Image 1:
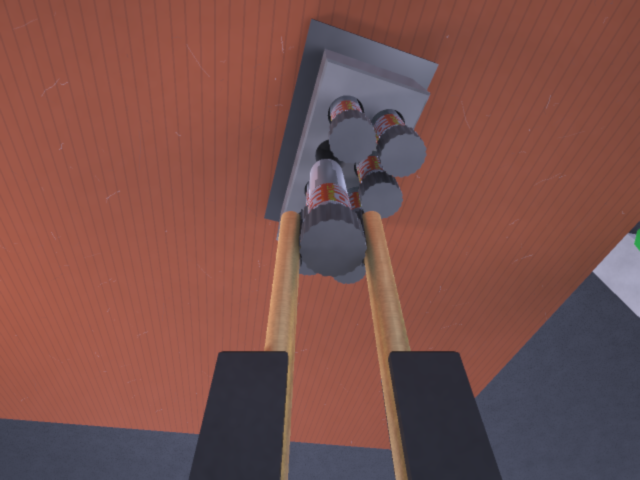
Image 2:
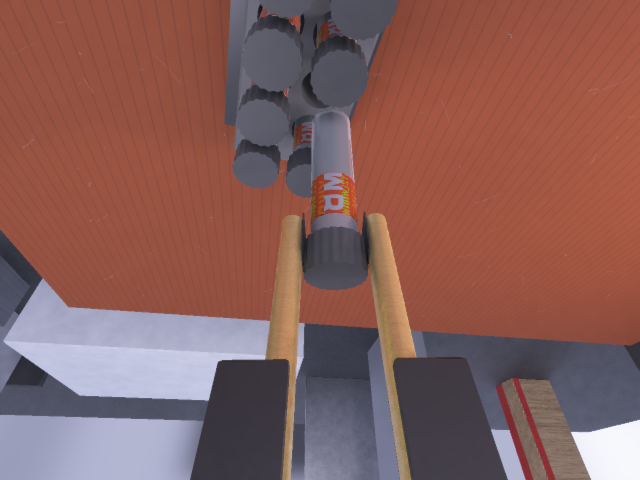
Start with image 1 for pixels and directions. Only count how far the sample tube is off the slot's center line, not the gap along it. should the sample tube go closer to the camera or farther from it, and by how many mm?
farther from the camera, 2.1 mm
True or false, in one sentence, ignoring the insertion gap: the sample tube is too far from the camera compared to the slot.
False, it is not too far from the camera.
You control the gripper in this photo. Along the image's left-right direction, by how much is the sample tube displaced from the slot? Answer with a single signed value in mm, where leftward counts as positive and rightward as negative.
+4.6 mm
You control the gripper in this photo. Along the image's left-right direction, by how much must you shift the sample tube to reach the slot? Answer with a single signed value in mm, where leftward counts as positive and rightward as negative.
-4.6 mm
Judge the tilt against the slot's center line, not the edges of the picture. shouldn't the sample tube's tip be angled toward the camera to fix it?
yes
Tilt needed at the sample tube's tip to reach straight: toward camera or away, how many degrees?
Toward, 7.4°
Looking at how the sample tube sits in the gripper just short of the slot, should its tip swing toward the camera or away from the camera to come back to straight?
Its tip should swing 7.4° toward the camera.
